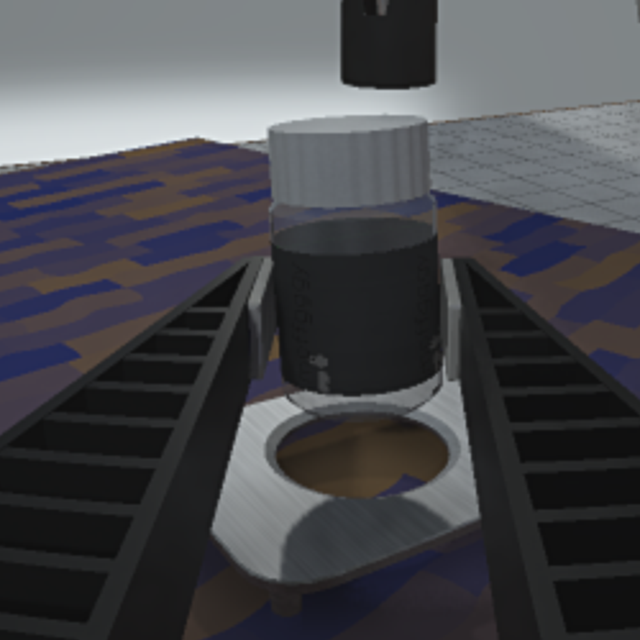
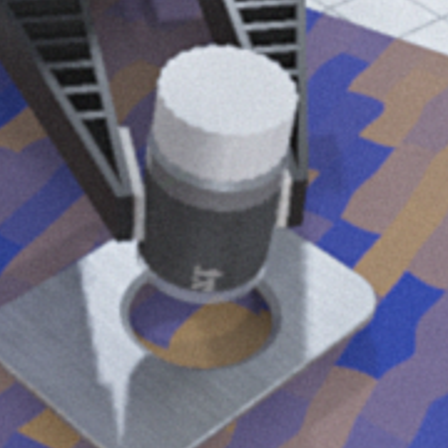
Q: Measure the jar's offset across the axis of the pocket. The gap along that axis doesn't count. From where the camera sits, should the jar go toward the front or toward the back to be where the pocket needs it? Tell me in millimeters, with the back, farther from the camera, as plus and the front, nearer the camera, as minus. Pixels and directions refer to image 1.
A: +3.0 mm

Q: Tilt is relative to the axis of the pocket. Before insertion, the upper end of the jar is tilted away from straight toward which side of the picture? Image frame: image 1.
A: Left

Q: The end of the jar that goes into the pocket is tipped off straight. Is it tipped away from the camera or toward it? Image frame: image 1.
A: toward
